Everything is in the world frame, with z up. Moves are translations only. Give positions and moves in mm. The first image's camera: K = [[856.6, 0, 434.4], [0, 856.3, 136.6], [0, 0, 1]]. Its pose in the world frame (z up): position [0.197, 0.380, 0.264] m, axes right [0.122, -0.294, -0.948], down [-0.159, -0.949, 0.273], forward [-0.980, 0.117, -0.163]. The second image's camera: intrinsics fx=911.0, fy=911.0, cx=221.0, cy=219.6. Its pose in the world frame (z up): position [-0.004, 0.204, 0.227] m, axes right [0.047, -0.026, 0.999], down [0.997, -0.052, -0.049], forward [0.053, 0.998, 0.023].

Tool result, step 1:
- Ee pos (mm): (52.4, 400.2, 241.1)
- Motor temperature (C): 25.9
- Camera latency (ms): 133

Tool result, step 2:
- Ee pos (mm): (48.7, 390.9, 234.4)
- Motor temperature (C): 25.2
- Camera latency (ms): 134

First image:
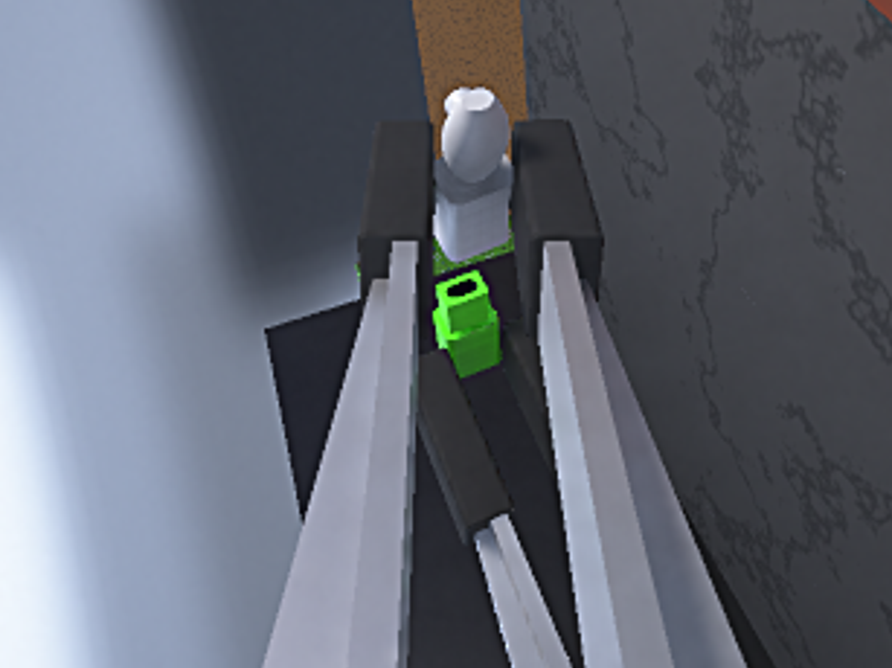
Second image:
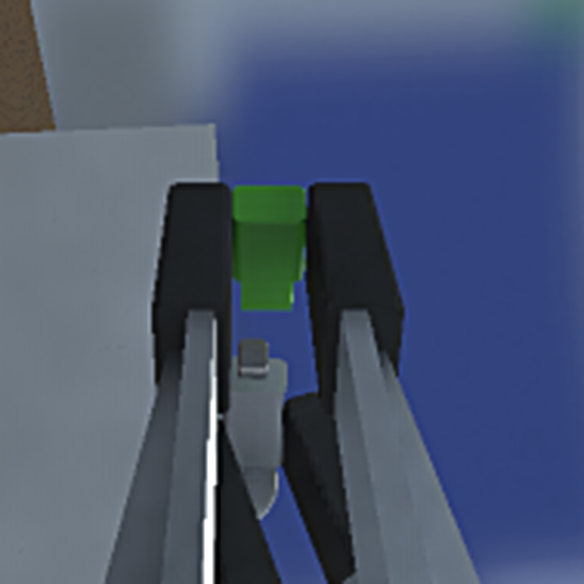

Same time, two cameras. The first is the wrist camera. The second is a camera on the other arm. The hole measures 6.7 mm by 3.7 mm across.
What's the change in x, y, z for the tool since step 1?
(-3.7, -9.3, -6.7)
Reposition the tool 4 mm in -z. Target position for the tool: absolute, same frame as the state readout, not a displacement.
(48.7, 390.9, 230.4)
